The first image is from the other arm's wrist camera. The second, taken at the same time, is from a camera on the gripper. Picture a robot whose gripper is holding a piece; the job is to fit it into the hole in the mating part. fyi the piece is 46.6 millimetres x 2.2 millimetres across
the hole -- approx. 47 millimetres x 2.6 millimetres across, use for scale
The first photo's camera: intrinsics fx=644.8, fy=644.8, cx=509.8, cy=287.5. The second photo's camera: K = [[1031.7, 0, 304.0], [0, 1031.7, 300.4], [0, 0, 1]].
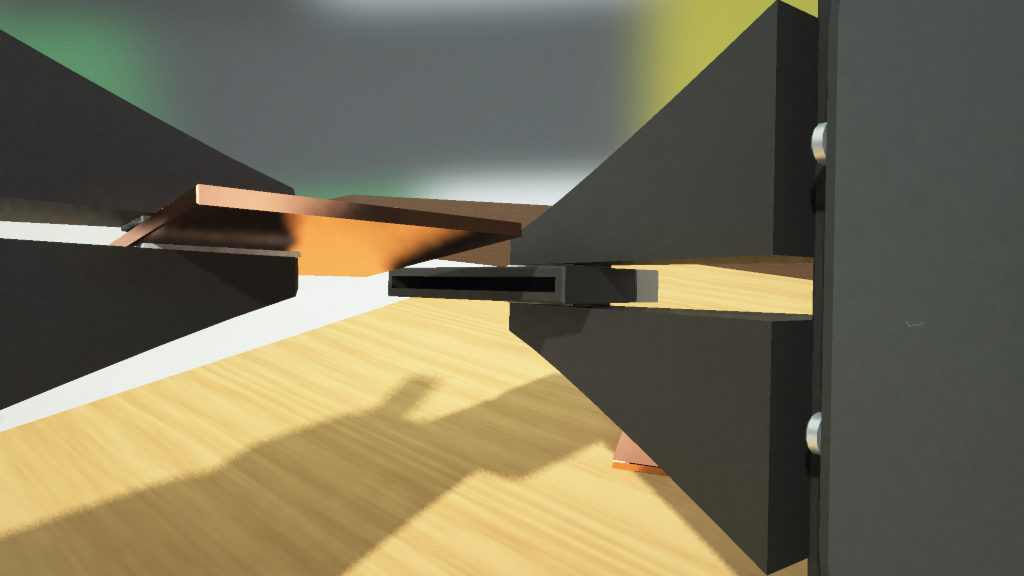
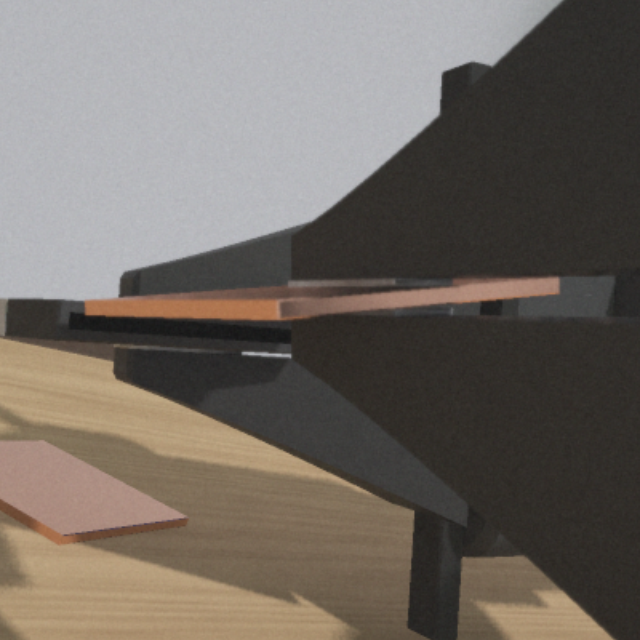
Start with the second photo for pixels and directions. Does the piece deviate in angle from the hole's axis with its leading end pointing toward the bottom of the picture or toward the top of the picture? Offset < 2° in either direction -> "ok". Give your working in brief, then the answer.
Leading end at [218, 297]
50 mm back along its center line: [433, 296]
If it were straight, that would be at [436, 299]
The difference has a component of 2.7 px toward the top of the picture
At about 8.17 px/mm, that's 2.7 / 8.17 = 0.3 mm
Its rear end leans asin(0.3 / 50) = 0° that way
Final answer: ok
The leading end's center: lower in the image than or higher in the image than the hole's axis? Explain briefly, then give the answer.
Leading end at [218, 297], hole at [200, 330]
Gap along the axis ≈ 6.5 mm
Pushed straight in, it lands at [198, 297]
Its miss has a component of 32.9 px toward the top of the picture
Scale that way ≈ 6.01 px/mm
Offset = 32.9 / 6.01 = 5.5 mm
Final answer: higher
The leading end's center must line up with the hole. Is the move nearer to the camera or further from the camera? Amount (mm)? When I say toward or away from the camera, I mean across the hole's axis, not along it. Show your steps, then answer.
The second photo: leading end at [218, 297], hole at [200, 330]
The first photo: leading end at [434, 253], hole at [462, 283]
Let g be the gap along the axis, d the offset away from the second photo's camera, and s the offset downward in the second photo
s ≈ -5.5 mm
In the second photo it looks 2.6 mm out along the axis: 0.52 g + 0.86 d + 0.03 s = 2.6
In the first photo it looks 5.5 mm out along the axis: 0.75 g - 0.66 d - 0.03 s = 5.5
Solving: g = 6.5 mm, d = -0.7 mm
Final answer: further, 0.7 mm
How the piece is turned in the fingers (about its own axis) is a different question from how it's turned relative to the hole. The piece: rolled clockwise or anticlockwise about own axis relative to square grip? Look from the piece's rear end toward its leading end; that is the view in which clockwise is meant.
anticlockwise
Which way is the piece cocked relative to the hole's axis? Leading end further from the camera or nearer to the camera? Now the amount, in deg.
further, 1°
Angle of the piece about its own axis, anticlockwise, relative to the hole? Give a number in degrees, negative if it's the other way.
8
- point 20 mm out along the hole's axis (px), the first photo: [375, 281]
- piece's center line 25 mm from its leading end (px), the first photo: [310, 245]
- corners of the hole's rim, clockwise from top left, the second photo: [69, 312], [312, 330], [311, 345], [68, 329]
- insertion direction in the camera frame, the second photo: [-0.60, -0.01, 0.80]
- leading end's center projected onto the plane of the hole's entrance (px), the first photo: [460, 255]
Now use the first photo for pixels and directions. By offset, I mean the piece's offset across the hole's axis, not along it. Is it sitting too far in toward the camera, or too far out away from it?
Too far out away from it
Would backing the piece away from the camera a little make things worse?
Yes
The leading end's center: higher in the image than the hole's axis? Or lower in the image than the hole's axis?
higher
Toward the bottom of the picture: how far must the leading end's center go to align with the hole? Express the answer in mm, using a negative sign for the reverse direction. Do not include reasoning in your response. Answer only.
5.4
